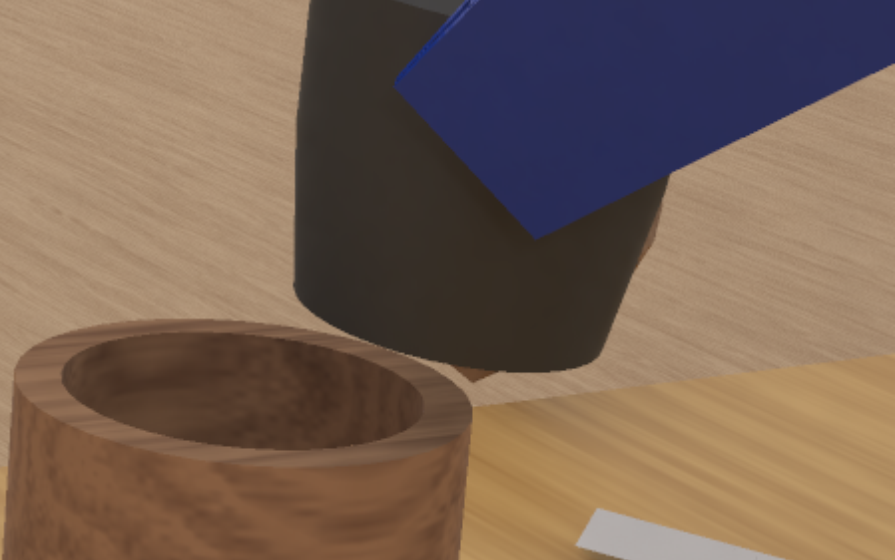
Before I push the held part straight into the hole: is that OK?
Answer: No. Swing the held part's back end 5° to the left, pivoting on its bottom. Shift the held part 1.8 cm to the left and 0.1 cm further from the camera. Then push it straight in.
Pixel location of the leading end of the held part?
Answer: [447, 314]
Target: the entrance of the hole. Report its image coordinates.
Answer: [241, 387]
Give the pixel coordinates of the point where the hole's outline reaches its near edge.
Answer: [230, 446]
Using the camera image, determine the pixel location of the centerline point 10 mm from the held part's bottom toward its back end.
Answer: [468, 207]
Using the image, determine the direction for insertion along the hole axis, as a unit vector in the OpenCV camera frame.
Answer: [-0.06, 0.98, 0.19]
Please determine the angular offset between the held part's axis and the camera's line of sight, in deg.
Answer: 72°
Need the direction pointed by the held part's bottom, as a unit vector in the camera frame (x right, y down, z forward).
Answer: [-0.15, 0.96, 0.23]
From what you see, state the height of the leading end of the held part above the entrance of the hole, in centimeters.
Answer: 0.9 cm
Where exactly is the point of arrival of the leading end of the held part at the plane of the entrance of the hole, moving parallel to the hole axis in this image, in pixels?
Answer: [438, 409]
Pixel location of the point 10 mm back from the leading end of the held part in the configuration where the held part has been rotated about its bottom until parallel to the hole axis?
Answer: [457, 205]
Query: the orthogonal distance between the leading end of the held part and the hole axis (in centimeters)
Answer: 1.8 cm
